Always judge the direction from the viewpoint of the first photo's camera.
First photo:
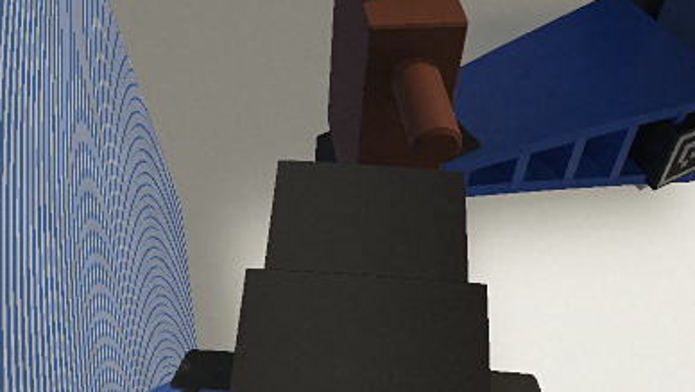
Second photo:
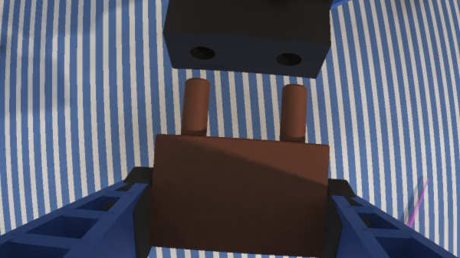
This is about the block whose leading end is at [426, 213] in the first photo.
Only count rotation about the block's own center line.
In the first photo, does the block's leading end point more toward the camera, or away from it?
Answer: Toward
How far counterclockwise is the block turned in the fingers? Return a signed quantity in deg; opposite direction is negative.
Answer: -0.3
